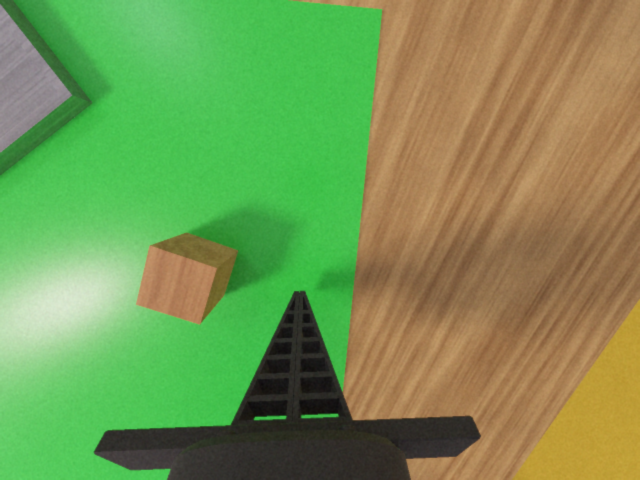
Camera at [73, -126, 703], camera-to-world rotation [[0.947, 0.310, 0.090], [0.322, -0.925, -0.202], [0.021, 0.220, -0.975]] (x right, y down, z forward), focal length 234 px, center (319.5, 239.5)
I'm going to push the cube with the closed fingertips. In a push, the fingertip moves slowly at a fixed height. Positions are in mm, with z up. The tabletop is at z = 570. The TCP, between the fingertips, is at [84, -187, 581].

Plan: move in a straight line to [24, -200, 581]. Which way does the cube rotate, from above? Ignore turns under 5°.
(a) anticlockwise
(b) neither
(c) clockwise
c

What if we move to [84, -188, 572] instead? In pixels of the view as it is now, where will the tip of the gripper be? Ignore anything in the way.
[300, 293]
